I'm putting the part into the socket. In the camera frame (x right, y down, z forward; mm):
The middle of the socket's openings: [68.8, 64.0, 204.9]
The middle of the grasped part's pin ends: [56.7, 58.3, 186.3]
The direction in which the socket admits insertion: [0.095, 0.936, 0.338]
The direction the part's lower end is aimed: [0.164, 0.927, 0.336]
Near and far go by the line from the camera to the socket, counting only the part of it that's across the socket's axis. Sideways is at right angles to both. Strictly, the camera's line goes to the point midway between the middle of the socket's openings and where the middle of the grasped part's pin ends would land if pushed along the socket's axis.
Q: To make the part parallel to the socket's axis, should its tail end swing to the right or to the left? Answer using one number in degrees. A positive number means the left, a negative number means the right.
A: -4
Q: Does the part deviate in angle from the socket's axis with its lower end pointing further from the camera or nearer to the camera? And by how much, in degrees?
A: 1° further
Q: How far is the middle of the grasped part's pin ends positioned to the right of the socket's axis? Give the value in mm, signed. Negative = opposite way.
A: -5.8
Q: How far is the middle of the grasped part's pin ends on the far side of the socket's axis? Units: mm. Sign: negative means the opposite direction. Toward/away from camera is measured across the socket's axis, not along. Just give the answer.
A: -18.1
